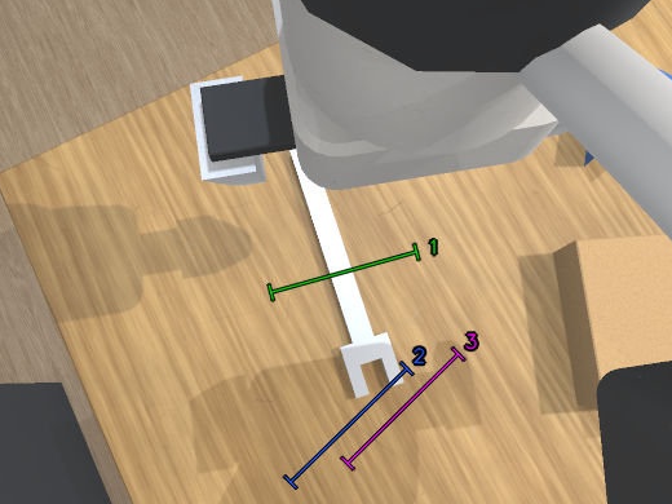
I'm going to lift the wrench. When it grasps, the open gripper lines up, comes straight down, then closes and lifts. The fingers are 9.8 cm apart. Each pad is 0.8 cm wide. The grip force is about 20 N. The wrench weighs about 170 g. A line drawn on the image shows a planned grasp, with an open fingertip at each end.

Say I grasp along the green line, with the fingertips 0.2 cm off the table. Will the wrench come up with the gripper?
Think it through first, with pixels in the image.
Open fingertips: (271, 292) and (416, 251)
Way in: clear.
The fingers overlap it by 0.6 cm from their tips.
Width at the pads: 1.4 cm
Once gripped, the pads press on it head-on.
Weight: about 170 g
Center of mass: (341, 274), 0.2 cm horizontally from the middle of where it's gripped
The pads can hold that.
Answer: Yes.
